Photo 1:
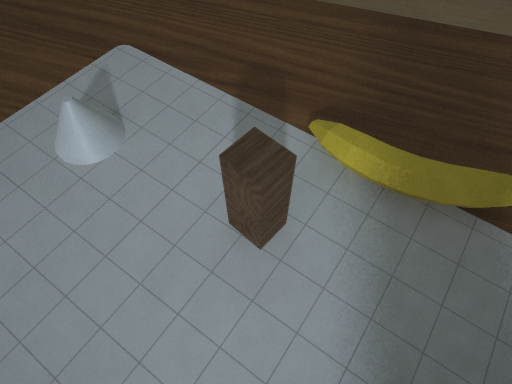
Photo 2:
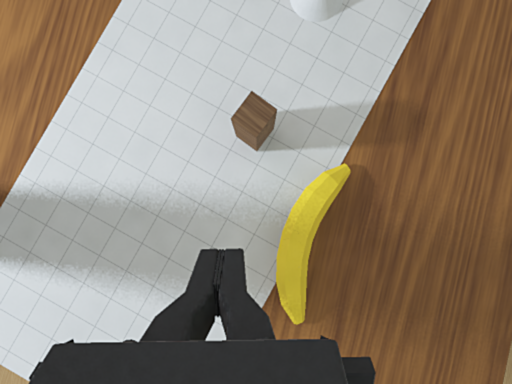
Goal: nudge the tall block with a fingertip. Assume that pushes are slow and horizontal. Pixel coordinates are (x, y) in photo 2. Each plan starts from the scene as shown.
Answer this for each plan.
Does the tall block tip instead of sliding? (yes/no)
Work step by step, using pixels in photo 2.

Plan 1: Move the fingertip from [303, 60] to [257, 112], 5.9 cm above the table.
Center of mass: [254, 124]
The push is 5.9 cm up, and the edge of the base is 1.3 cm past the center of mass.
Tipping takes table friction over about 0.2, and most tables have more.
Answer: yes

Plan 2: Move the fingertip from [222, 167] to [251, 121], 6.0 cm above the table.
Center of mass: [254, 124]
The push is 6.0 cm up, and the edge of the base is 1.4 cm past the center of mass.
Tipping takes table friction over about 0.2, and most tables have more.
Answer: yes
